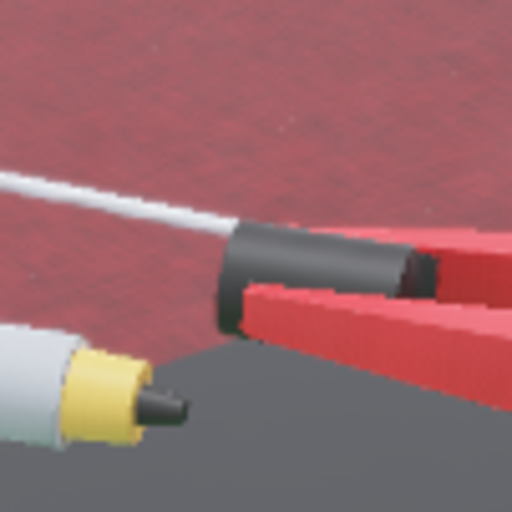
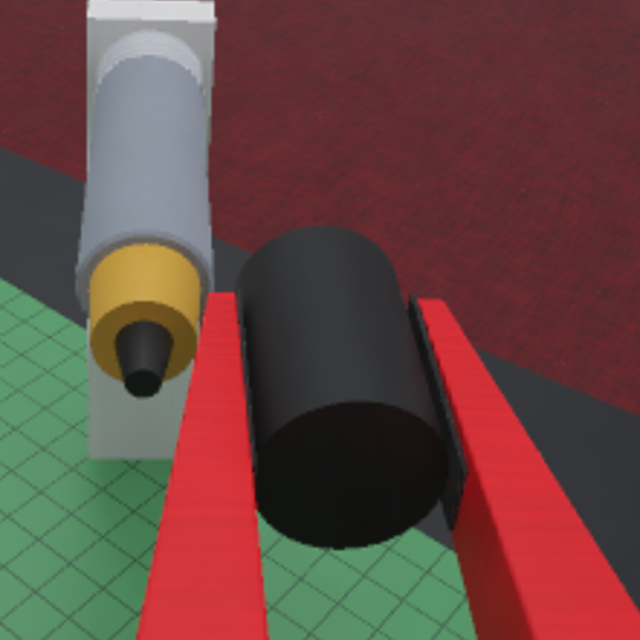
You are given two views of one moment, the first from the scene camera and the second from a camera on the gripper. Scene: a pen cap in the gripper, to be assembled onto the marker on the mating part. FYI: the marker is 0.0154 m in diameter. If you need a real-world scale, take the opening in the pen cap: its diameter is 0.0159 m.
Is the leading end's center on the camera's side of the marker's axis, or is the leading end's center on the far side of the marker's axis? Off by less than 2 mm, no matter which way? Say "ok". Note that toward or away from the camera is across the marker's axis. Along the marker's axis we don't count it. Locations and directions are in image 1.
far side
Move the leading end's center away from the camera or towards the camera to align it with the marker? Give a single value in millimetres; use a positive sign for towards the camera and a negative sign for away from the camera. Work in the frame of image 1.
10.1
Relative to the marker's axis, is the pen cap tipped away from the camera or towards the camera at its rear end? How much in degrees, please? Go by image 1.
0°
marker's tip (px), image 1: (185, 411)
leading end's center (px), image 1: (231, 277)
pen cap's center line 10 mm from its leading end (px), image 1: (288, 286)
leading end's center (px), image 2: (315, 293)
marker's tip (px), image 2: (143, 384)
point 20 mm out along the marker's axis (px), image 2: (140, 505)
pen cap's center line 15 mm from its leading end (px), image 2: (331, 376)
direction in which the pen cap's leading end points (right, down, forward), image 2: [-0.07, -0.48, 0.88]
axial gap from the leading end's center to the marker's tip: 1.5 mm
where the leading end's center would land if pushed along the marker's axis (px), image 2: (314, 285)
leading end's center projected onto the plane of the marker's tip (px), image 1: (222, 276)
